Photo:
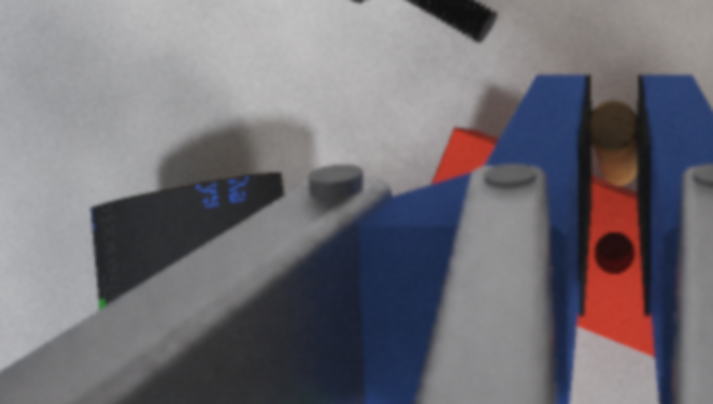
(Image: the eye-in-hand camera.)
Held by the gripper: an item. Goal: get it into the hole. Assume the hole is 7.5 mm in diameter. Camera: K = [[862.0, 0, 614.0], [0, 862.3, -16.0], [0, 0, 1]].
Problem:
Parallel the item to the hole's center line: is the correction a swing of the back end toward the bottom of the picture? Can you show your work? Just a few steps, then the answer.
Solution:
Tip at (619, 166)
30 mm back along its center line: (615, 141)
If it were straight, that would be at (620, 171)
The difference has a component of 30.4 px toward the top of the picture
At about 7.16 px/mm, that's 30.4 / 7.16 = 4.2 mm
Its back end leans asin(4.2 / 30) = 8° that way, so its tip points toward the bottom of the picture
=> yes
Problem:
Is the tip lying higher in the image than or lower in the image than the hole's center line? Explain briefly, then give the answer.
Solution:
Tip at (619, 166), hole at (614, 253)
Gap along the axis ≈ 6.3 mm
Pushed straight in, it lands at (619, 166)
Its miss has a component of 86.9 px toward the top of the picture
Scale that way ≈ 5.68 px/mm
Offset = 86.9 / 5.68 = 15.3 mm
=> higher
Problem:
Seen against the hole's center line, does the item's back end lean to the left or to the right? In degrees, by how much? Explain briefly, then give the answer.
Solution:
Tip at (619, 166)
30 mm back along its center line: (615, 141)
If it were straight, that would be at (620, 171)
The difference has a component of 5.0 px to the left
At about 7.02 px/mm, that's 5.0 / 7.02 = 0.7 mm
Its back end leans asin(0.7 / 30) = 1° that way, so its tip points to the right
=> left, 1 deg
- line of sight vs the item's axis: 7 deg
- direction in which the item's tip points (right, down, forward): [0.02, 0.32, 0.95]
